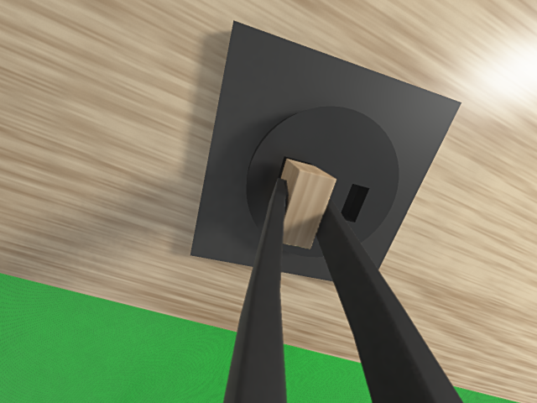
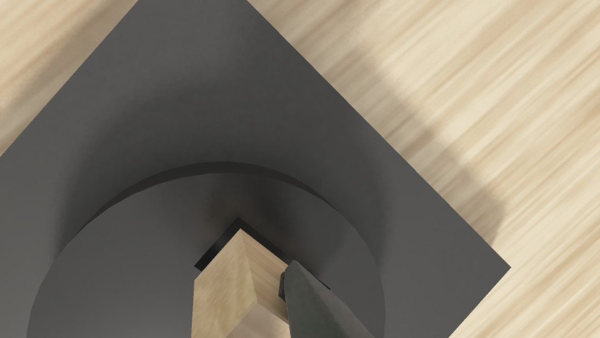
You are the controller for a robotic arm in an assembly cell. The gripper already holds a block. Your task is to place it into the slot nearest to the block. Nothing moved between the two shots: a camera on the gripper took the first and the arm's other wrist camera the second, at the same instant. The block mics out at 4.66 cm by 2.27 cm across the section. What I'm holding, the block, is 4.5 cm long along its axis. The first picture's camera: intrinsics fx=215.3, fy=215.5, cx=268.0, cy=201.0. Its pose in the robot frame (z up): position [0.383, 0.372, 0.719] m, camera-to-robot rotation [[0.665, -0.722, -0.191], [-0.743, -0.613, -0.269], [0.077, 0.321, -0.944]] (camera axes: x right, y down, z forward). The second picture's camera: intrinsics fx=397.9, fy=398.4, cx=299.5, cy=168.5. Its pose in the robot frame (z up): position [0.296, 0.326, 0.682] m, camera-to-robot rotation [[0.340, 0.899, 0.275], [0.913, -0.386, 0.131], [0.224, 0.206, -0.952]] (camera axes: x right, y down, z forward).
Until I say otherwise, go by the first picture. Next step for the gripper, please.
It's lined up and straight, so push it straight in.
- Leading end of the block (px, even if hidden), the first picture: (291, 191)
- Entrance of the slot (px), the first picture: (289, 187)
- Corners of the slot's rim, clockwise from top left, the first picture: (284, 156), (311, 163), (294, 216), (268, 210)
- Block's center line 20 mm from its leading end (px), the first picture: (296, 198)
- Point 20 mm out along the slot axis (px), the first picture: (294, 194)
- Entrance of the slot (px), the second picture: (265, 278)
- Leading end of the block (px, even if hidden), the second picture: (269, 291)
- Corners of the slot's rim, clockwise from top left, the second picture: (237, 216), (330, 288), (290, 334), (193, 266)
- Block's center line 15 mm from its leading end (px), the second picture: (276, 315)
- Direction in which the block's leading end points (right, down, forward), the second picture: [-0.22, -0.21, 0.95]
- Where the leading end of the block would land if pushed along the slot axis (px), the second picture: (265, 278)
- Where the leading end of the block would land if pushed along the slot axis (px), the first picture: (289, 187)
